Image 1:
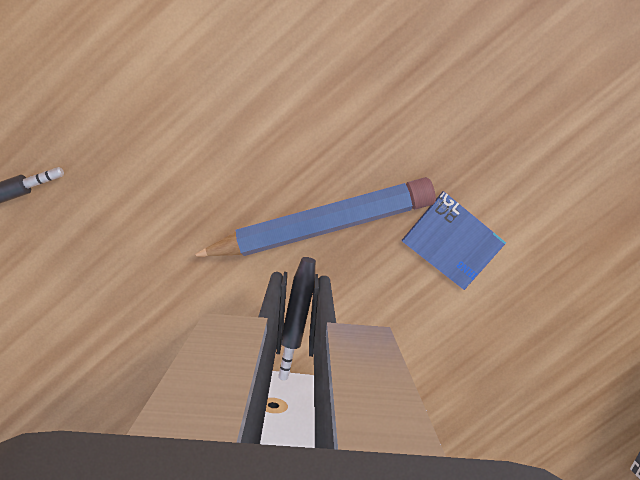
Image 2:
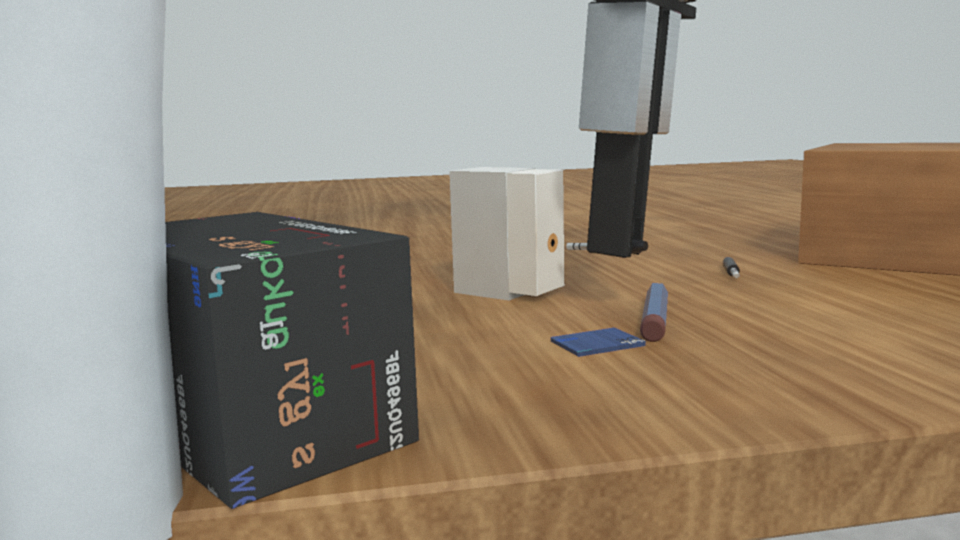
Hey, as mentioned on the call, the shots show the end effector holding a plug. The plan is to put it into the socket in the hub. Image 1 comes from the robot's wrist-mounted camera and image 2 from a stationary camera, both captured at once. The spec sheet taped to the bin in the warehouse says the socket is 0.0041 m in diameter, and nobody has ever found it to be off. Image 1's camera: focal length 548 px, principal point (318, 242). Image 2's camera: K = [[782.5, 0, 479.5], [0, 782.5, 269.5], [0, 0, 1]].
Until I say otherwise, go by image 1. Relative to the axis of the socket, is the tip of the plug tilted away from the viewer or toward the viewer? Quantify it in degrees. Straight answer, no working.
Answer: Away, 5°
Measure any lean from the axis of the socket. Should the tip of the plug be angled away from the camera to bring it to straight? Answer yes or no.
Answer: no
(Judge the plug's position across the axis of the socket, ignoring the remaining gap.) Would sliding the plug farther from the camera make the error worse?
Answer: Yes
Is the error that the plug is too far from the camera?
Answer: Yes
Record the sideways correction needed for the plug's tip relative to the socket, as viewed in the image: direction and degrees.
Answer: Right, 4°
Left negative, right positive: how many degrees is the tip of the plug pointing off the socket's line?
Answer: -4°
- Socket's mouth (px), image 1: (273, 405)
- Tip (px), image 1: (283, 378)
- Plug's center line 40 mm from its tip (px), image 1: (305, 273)
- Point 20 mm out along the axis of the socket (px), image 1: (280, 352)
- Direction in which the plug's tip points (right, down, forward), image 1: [-0.20, 0.92, 0.32]
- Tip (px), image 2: (567, 246)
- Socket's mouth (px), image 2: (552, 242)
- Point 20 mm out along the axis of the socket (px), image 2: (586, 245)
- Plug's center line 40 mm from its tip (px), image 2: (637, 245)
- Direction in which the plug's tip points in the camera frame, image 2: [-0.75, -0.01, 0.66]
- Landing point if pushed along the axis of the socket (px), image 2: (550, 244)
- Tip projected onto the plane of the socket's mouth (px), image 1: (279, 404)
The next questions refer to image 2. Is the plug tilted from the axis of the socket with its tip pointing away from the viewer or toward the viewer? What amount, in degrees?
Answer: Away, 5°
